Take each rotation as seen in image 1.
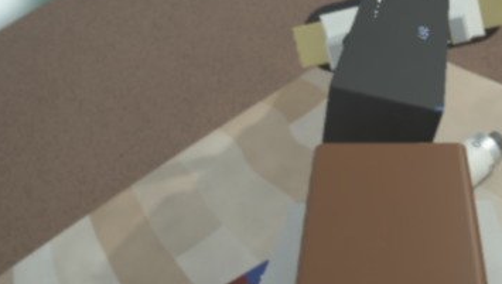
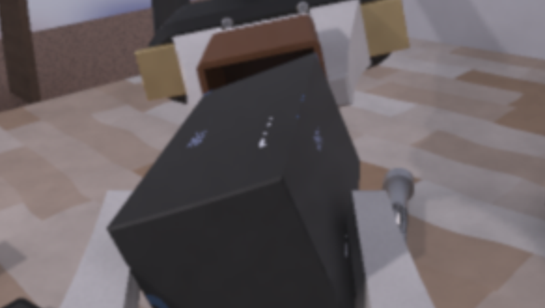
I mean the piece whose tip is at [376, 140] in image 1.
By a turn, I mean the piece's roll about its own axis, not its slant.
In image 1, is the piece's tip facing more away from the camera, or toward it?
Toward

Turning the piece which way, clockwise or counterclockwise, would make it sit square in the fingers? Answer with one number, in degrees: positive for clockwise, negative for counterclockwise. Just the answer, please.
-24
